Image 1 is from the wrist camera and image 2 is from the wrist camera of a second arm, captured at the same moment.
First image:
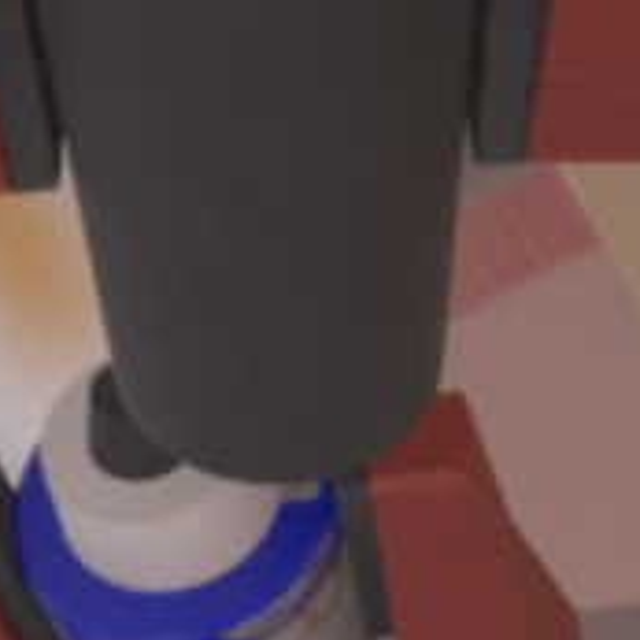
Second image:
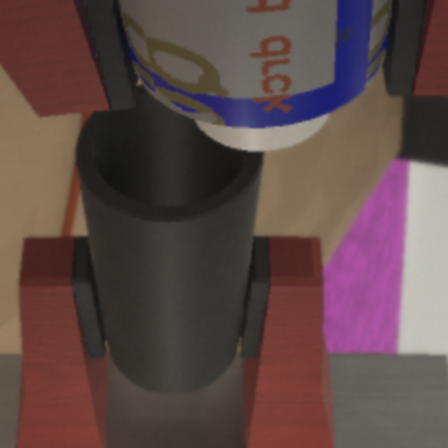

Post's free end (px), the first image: (125, 387)
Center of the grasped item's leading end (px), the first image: (278, 349)
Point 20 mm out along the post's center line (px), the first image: (31, 166)
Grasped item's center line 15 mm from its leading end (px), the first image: (268, 175)
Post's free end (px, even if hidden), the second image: (263, 132)
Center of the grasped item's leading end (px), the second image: (169, 144)
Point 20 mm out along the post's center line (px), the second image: (268, 243)
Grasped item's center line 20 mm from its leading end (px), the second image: (171, 251)
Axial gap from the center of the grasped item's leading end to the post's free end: 1.2 mm
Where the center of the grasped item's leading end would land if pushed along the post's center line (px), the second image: (168, 136)
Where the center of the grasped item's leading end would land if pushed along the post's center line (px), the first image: (281, 362)

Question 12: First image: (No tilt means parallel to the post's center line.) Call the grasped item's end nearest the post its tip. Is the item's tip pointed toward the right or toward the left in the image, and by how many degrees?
Toward the left, 7°

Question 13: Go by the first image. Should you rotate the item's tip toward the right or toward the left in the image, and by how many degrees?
Toward the right, 7°

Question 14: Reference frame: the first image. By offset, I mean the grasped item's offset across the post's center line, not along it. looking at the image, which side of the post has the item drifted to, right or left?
right

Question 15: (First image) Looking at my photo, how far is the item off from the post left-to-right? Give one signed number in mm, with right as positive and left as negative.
+9.2 mm
